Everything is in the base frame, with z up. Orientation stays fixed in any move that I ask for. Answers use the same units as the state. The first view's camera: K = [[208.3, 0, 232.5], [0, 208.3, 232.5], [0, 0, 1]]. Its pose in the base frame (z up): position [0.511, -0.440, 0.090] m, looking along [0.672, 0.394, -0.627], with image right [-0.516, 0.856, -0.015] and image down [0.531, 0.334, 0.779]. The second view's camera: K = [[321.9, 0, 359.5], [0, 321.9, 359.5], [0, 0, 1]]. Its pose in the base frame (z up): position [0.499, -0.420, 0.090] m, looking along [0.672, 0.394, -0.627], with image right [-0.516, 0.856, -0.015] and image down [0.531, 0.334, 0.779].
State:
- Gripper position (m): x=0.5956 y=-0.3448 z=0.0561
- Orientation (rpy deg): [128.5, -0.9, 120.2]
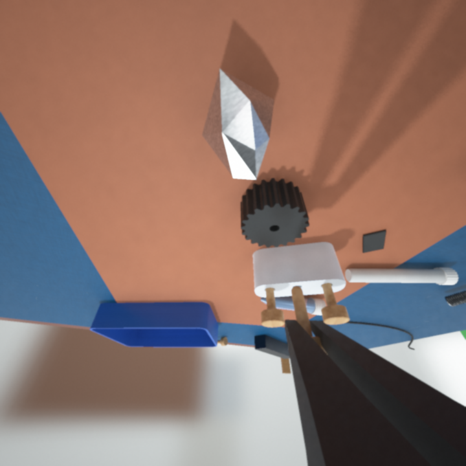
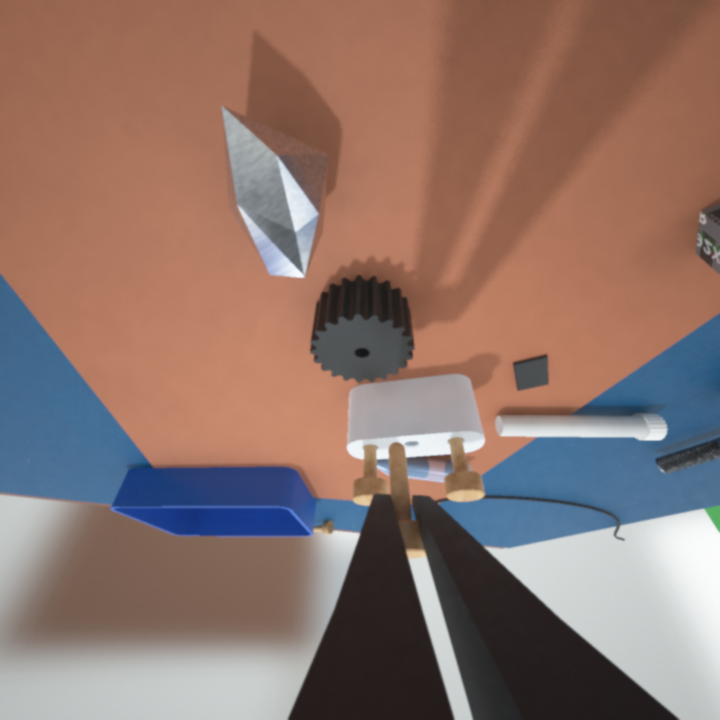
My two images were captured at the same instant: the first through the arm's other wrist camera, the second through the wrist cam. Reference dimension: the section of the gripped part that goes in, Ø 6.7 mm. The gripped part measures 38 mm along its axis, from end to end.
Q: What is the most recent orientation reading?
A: [128.5, -0.9, 120.2]
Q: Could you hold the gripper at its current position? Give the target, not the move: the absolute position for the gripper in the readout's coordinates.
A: x=0.5956 y=-0.3448 z=0.0561
